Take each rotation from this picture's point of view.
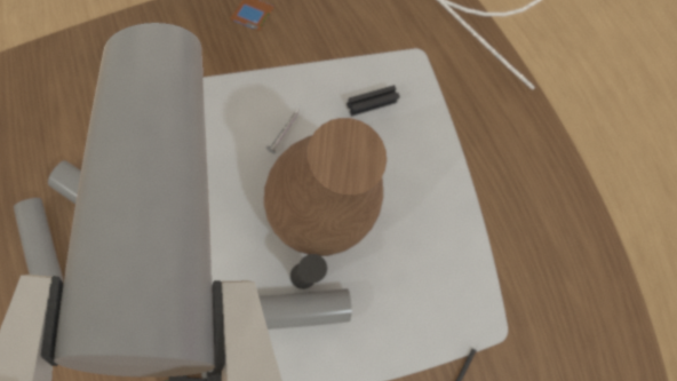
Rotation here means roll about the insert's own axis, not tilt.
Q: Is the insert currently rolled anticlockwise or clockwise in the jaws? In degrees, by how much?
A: anticlockwise, 6.4 deg
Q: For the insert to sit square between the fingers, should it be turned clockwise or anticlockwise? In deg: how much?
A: clockwise, 6.4 deg
